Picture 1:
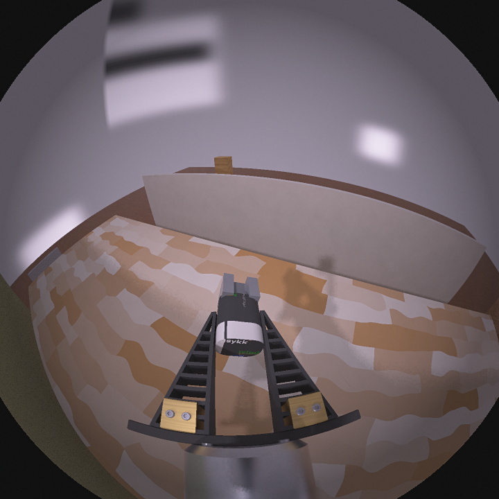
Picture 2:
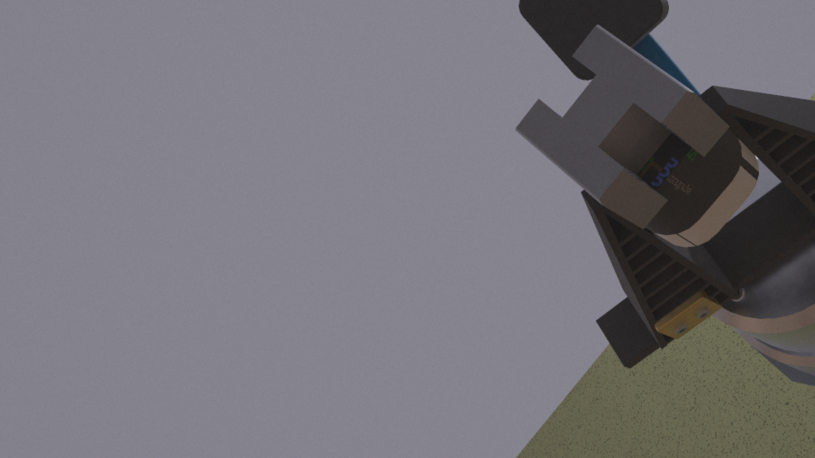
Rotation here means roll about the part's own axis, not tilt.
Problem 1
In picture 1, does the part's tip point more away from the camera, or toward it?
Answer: Away
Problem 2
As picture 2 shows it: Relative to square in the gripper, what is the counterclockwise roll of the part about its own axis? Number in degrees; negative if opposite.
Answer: 14
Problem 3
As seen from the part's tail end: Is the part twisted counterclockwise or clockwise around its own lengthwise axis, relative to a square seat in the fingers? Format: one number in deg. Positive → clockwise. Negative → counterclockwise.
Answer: 14
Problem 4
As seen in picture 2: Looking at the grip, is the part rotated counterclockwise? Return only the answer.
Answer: Yes
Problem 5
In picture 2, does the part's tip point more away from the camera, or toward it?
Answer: Toward
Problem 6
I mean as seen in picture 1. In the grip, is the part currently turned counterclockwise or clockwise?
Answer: Clockwise
